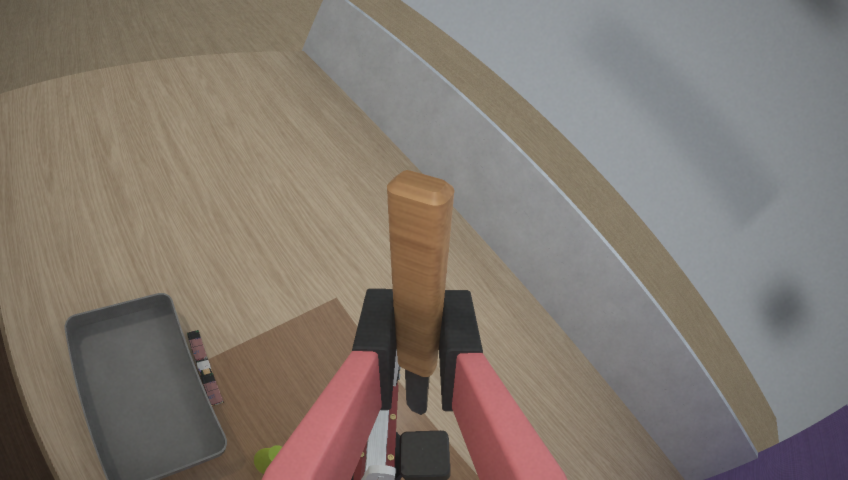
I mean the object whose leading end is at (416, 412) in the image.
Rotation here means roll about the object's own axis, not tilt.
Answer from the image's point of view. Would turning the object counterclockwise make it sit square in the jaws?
Yes

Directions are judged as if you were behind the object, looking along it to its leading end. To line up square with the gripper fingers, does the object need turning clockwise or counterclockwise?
Counterclockwise
